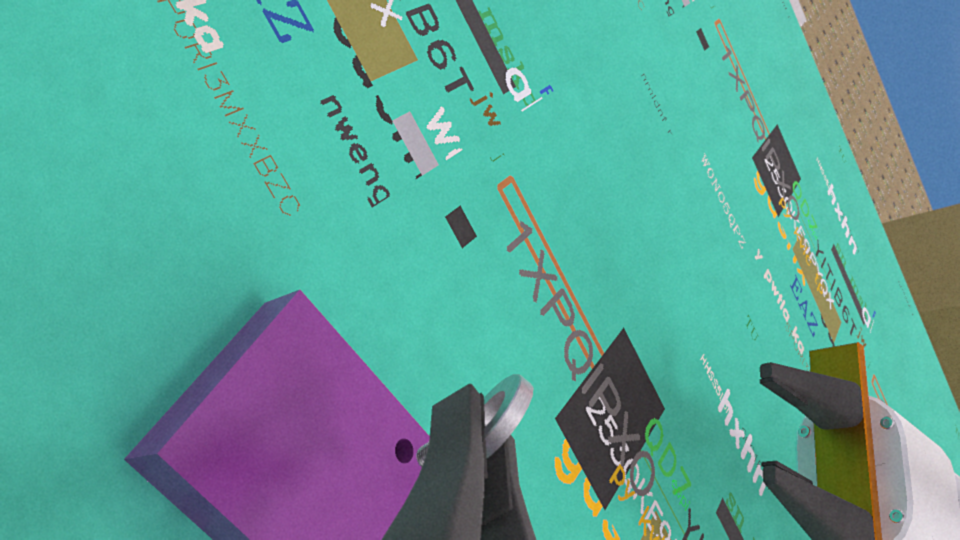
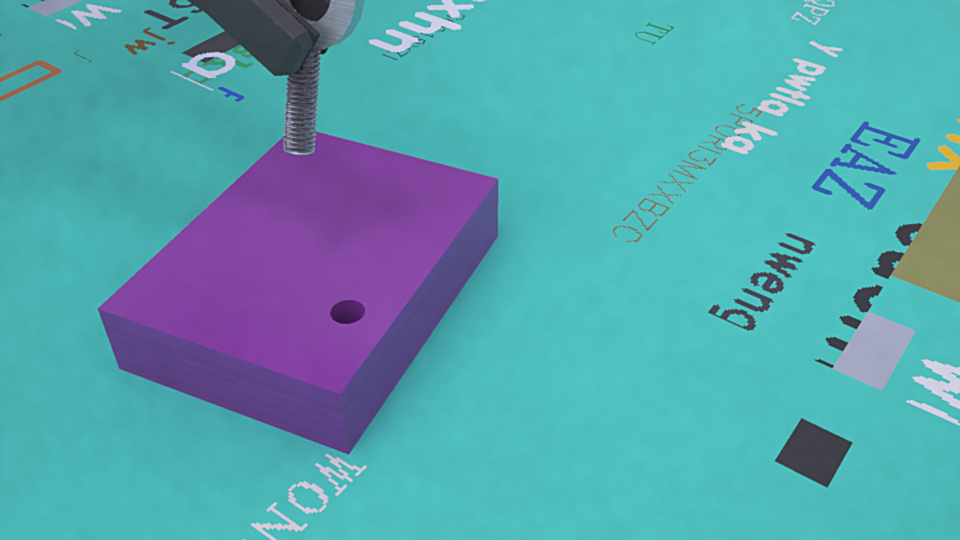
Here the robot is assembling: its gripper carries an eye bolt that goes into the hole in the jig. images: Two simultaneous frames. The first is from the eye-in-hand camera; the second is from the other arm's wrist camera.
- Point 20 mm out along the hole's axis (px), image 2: (337, 231)
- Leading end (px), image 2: (298, 150)
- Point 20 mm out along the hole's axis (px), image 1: (454, 444)
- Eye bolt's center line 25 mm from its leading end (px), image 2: (306, 16)
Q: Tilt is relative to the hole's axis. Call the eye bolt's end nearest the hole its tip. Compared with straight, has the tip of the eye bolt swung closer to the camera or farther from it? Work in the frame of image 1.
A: farther
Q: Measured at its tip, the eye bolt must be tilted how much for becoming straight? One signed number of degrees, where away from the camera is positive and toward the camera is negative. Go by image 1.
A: -12°
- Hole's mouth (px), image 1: (404, 450)
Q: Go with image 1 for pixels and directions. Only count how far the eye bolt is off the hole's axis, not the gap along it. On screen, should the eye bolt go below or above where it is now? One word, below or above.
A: above
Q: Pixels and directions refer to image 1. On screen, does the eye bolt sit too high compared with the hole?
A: No
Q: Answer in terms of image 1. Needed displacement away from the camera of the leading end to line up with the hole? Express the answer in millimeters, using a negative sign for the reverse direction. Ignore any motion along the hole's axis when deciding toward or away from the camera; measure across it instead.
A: 17.0
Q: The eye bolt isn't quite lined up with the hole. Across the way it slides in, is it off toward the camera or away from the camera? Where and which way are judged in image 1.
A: toward
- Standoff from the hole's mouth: 27.5 mm
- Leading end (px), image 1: (426, 457)
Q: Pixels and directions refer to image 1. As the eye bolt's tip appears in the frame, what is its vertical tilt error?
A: Tip tilted down
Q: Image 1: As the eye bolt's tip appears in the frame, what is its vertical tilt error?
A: Tip tilted down
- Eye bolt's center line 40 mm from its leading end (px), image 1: (520, 401)
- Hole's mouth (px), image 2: (347, 311)
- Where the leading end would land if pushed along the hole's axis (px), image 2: (315, 261)
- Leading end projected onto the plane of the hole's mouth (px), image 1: (355, 465)
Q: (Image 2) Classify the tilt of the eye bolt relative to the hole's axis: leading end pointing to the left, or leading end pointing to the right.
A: Left
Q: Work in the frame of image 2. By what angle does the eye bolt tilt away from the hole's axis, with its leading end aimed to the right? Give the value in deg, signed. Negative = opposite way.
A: -11
